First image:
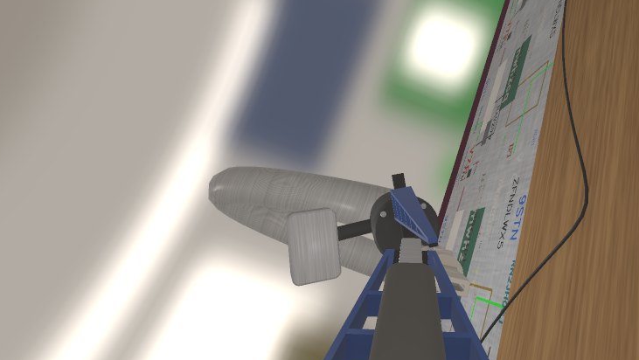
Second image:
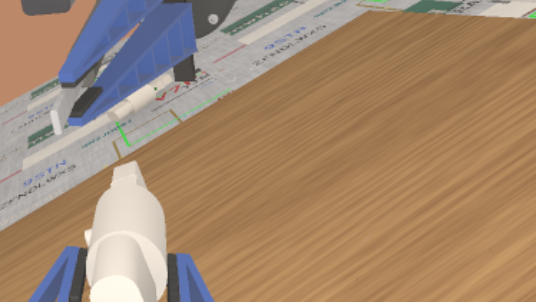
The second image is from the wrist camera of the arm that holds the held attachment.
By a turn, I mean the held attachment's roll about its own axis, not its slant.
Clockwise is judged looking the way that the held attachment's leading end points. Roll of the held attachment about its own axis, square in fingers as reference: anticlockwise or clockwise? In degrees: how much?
24° anticlockwise
